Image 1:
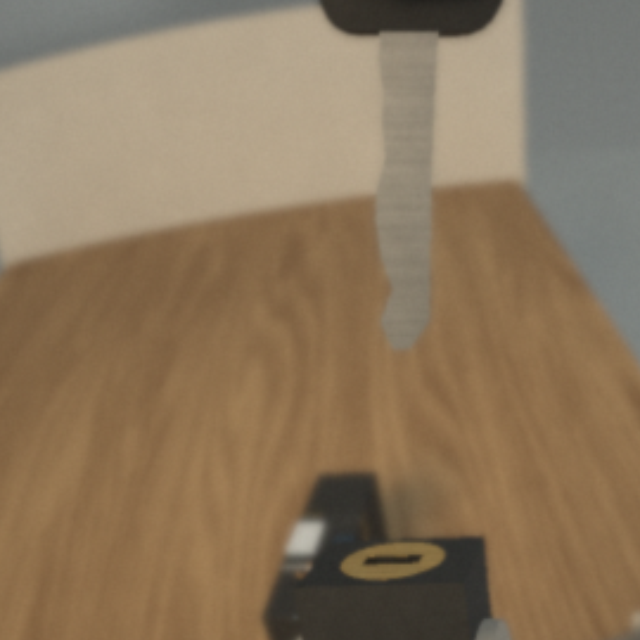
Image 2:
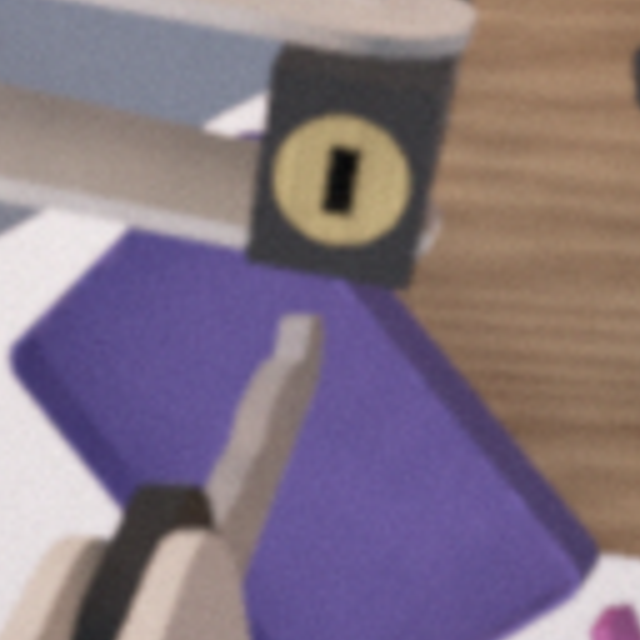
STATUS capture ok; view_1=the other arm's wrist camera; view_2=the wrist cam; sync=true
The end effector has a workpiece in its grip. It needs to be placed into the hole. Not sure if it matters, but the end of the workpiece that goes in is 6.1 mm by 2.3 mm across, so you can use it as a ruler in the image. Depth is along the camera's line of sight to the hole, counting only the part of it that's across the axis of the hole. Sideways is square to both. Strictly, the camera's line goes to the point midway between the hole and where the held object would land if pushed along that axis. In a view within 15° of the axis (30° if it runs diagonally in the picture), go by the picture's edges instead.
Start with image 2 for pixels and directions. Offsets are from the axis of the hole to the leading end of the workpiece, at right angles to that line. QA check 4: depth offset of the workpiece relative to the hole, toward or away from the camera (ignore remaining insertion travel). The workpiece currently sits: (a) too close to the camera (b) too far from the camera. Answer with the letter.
b
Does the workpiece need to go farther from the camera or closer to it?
Closer to the camera, by 3.1 mm.
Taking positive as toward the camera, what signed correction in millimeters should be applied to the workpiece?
+3.1 mm
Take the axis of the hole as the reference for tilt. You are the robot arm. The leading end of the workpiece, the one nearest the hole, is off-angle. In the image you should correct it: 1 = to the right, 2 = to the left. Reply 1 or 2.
2
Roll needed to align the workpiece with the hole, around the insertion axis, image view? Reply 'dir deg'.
cw 14
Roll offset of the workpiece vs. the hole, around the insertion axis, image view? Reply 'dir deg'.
ccw 14
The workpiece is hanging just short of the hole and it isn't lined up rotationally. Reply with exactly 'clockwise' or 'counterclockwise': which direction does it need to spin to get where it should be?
clockwise
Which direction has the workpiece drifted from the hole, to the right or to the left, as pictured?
It has drifted to the right.
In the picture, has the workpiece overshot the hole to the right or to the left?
It has overshot to the right.
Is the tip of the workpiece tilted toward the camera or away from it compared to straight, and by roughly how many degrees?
Toward the camera, 5°
